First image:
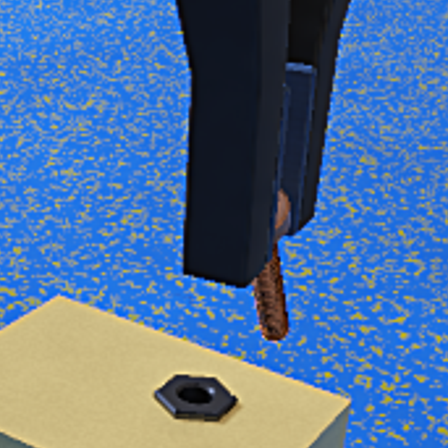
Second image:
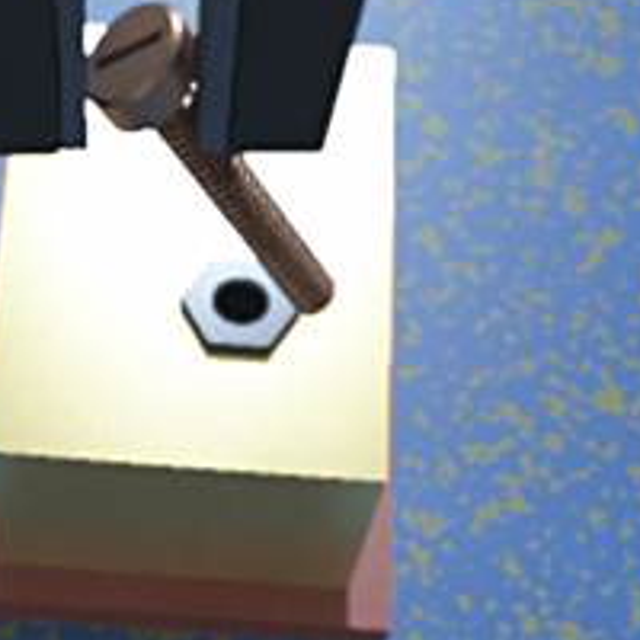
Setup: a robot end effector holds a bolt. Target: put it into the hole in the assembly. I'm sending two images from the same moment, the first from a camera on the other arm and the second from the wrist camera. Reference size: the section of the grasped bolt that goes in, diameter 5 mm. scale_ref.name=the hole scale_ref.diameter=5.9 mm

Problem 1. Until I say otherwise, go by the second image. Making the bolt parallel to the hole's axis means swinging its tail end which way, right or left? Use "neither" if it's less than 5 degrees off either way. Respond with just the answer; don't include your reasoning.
Right
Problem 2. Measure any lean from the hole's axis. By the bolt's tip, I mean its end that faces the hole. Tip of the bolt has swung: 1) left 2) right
2
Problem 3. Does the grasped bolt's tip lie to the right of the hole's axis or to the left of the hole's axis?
Right
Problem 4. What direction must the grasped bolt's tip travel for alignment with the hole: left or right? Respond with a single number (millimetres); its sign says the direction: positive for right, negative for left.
-8.1
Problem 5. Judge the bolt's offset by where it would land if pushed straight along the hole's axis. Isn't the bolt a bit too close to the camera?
Yes
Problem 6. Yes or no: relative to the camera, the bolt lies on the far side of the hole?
No
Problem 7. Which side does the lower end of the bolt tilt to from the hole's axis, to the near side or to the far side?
Far side
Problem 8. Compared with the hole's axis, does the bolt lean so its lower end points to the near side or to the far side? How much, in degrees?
Far side, 9 degrees
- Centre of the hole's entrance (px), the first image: (195, 393)
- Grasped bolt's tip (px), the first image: (274, 329)
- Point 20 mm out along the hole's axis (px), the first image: (206, 288)
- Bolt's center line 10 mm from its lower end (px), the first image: (269, 298)
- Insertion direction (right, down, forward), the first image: [-0.05, 0.91, 0.41]
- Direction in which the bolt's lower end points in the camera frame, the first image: [0.21, 0.56, 0.80]
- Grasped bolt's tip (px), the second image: (317, 297)
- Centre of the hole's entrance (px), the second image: (240, 301)
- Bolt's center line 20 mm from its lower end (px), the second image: (221, 171)
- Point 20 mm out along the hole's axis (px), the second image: (259, 160)
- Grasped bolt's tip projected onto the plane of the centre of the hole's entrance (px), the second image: (300, 377)
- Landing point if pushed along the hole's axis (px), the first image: (266, 395)
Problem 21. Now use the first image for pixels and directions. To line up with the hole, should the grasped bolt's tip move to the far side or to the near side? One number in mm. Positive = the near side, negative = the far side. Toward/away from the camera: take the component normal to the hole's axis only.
2.5
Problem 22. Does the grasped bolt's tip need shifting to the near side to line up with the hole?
Yes
